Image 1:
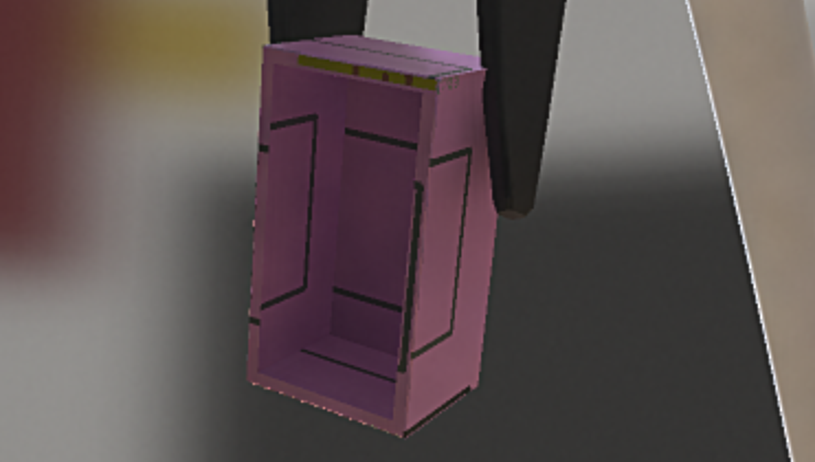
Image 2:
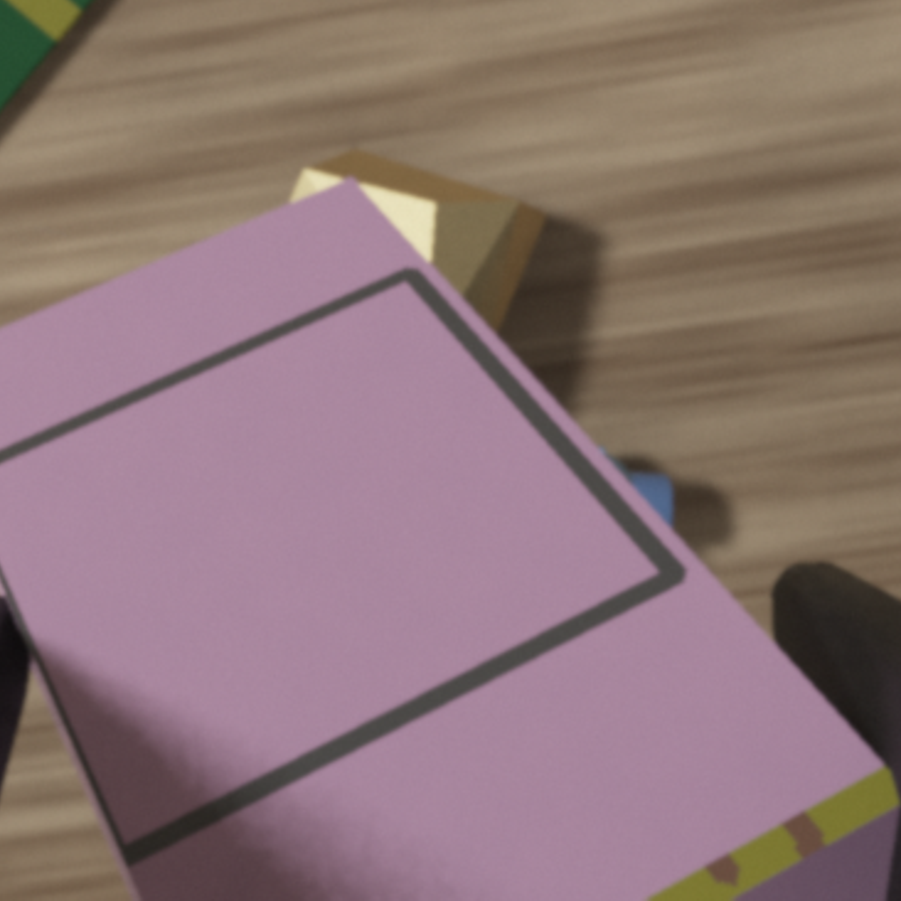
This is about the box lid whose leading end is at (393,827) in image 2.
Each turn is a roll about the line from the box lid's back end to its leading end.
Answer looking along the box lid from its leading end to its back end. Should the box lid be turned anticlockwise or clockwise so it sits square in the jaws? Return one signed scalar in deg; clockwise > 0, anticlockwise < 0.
-25
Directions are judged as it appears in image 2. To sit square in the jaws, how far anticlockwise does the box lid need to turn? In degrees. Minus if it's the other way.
-25
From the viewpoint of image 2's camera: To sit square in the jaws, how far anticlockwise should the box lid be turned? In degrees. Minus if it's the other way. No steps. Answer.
-25
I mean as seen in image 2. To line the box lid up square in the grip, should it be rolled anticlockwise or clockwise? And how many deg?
25° clockwise
